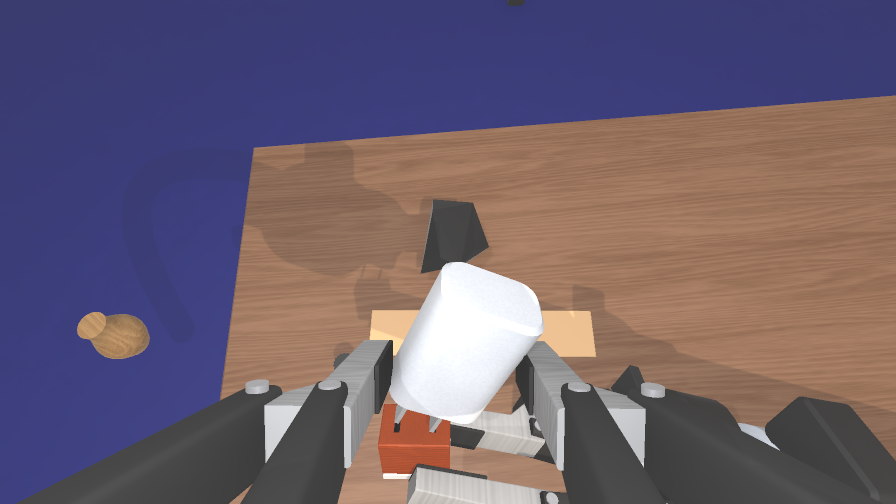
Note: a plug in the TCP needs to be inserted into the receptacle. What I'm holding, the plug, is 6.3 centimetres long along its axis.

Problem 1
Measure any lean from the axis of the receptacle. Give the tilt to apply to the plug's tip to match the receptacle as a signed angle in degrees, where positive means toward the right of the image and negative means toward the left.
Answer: +23°
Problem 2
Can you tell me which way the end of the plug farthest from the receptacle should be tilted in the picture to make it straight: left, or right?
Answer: Left
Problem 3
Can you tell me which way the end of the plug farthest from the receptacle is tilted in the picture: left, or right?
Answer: Right
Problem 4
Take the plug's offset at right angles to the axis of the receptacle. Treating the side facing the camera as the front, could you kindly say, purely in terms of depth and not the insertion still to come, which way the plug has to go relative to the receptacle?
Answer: Toward the back
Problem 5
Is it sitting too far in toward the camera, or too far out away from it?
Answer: Too far in toward the camera
